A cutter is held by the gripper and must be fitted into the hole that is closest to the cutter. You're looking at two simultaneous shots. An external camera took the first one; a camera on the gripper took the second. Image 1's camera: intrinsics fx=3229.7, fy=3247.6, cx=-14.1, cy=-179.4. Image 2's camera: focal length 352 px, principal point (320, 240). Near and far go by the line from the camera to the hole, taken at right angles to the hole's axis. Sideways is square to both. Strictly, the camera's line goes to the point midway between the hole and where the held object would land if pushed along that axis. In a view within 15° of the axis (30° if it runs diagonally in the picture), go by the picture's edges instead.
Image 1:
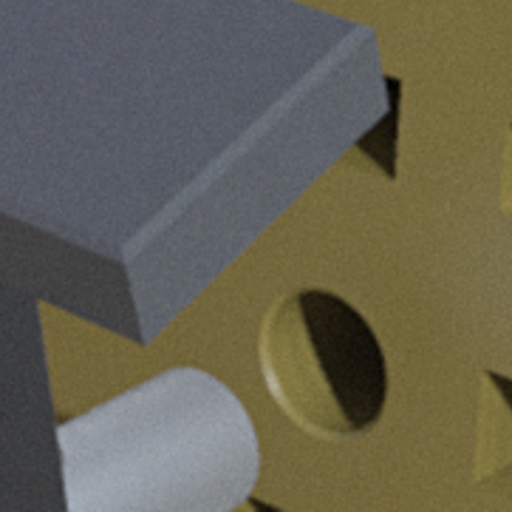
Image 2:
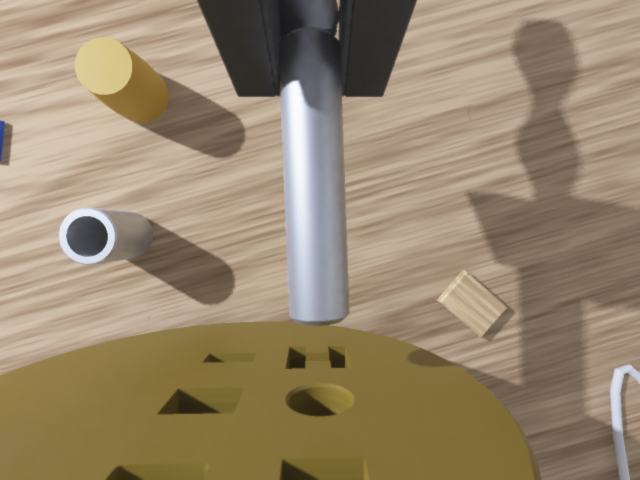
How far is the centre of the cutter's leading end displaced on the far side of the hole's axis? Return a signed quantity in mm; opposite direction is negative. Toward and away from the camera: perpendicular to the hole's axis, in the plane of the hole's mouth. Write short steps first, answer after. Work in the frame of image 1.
Image 1: leading end at (207, 435), hole at (322, 364)
Image 2: leading end at (319, 319), hole at (319, 398)
Let g be the gap along the axis, d the offset away from image 1's camera, and s the offset downward in image 1
s ≈ 1.0 mm
In image 1 it looks 11.7 mm out along the axis: 0.68 g + 0.74 d = 11.7
In image 2 it looks 0.0 mm across the axis (right is positive): 0.76 d - 0.65 s = 0.0
Solving: g = 16.3 mm, d = 0.9 mm
=> 0.9
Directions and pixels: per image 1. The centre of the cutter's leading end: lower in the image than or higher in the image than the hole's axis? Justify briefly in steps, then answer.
Leading end at (207, 435), hole at (322, 364)
Gap along the axis ≈ 16.4 mm
Pushed straight in, it lands at (321, 377)
Its miss has a component of 11.5 px toward the bottom of the picture
Scale that way ≈ 11.34 px/mm
Offset = 11.5 / 11.34 = 1.0 mm
=> Lower
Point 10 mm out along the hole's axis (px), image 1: (254, 398)
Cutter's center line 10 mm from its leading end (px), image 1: (135, 474)
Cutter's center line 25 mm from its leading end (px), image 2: (315, 201)
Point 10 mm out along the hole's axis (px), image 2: (319, 351)
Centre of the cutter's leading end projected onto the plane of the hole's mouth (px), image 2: (319, 395)
